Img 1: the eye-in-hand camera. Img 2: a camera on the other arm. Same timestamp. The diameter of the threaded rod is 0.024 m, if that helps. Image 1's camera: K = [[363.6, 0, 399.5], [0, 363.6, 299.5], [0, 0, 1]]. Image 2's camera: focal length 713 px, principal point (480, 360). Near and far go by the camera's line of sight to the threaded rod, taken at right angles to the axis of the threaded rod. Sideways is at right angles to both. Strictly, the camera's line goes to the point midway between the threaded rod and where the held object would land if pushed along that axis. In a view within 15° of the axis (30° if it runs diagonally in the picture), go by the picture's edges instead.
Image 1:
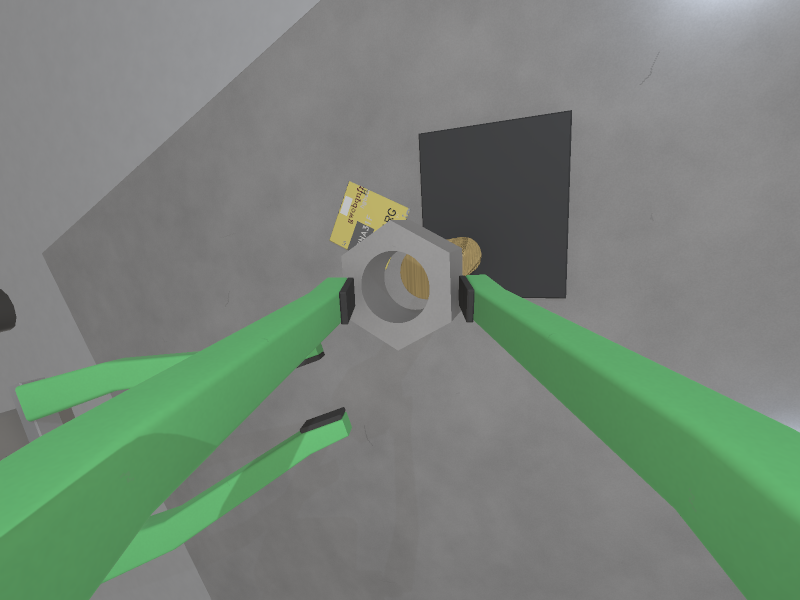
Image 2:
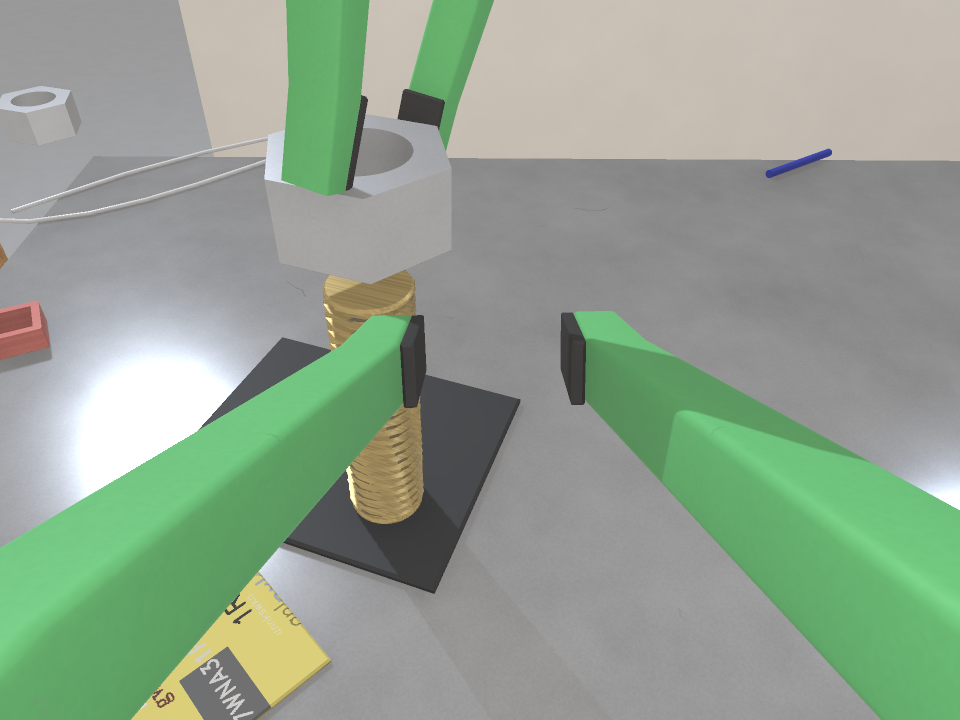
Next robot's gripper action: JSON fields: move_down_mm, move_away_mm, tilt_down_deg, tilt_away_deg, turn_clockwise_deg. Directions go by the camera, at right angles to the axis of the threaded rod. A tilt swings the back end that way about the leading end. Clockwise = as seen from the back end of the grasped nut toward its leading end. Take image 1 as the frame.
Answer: {"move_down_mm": -0.1, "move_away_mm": -0.2, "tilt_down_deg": 0, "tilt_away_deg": 0, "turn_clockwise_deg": 0}
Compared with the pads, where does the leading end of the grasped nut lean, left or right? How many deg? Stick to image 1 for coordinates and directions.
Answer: 20° right
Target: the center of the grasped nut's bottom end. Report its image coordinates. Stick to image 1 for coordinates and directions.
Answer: (413, 278)
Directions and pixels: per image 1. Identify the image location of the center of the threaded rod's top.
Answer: (425, 273)
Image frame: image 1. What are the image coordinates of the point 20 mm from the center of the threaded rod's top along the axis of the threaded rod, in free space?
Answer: (409, 280)
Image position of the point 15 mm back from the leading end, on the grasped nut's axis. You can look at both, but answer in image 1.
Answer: (399, 285)
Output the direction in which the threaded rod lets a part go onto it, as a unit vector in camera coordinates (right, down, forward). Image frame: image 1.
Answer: [0.35, -0.20, 0.91]
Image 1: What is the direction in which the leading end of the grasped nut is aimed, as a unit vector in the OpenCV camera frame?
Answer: [0.35, -0.20, 0.91]
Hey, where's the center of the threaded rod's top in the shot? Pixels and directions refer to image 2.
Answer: (368, 283)
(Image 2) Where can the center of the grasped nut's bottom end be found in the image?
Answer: (364, 232)
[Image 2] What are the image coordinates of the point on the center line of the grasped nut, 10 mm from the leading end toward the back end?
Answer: (360, 193)
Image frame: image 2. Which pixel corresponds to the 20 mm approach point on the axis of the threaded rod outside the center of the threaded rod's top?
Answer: (362, 212)
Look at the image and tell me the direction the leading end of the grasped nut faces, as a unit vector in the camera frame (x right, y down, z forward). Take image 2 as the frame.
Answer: [-0.03, 0.76, 0.65]
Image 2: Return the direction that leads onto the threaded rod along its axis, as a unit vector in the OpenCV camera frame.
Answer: [-0.03, 0.76, 0.65]
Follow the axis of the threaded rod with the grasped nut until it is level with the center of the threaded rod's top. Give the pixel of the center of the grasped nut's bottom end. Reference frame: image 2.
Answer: (368, 284)
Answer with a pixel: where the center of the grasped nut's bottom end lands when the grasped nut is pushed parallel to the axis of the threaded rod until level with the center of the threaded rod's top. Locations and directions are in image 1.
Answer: (424, 273)
